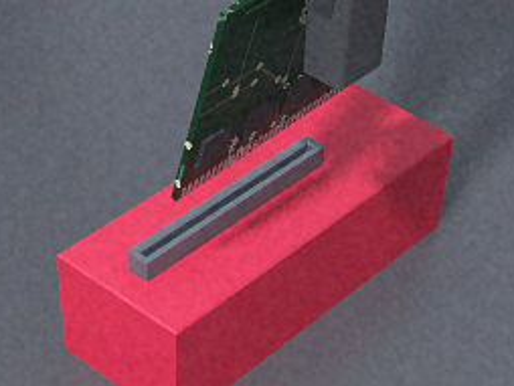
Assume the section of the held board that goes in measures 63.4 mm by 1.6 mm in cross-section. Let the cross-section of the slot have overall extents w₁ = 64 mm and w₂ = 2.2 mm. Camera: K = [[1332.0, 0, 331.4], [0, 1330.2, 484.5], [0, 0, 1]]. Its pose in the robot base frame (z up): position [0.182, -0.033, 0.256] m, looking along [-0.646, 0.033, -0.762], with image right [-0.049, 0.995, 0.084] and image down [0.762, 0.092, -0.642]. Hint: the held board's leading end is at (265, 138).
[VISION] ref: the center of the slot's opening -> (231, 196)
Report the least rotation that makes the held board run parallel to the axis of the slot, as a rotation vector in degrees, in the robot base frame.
[12, -11, 0]
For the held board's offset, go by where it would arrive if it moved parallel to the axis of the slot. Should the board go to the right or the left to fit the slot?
It should go to the left.
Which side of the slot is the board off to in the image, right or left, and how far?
Right, 7.9 mm
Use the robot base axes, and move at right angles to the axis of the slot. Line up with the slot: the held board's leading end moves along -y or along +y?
-y
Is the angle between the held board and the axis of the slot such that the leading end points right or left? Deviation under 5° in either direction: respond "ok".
left
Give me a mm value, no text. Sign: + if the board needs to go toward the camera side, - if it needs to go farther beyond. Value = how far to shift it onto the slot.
-10.8
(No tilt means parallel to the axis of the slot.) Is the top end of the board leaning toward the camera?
Yes
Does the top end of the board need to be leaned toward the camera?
No
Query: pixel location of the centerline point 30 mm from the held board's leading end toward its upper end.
(297, 45)
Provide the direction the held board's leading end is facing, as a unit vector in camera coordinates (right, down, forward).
[-0.27, 0.46, 0.84]
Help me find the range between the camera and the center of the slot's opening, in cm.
35.3 cm
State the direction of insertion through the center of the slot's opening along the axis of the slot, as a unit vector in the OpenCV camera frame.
[-0.08, 0.64, 0.76]
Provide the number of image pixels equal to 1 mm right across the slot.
3.9
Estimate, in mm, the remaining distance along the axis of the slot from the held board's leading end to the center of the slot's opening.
25.9 mm
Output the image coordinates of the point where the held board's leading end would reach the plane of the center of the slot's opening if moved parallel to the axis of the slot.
(260, 224)
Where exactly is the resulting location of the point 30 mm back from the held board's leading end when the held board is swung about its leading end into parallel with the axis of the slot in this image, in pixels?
(271, 25)
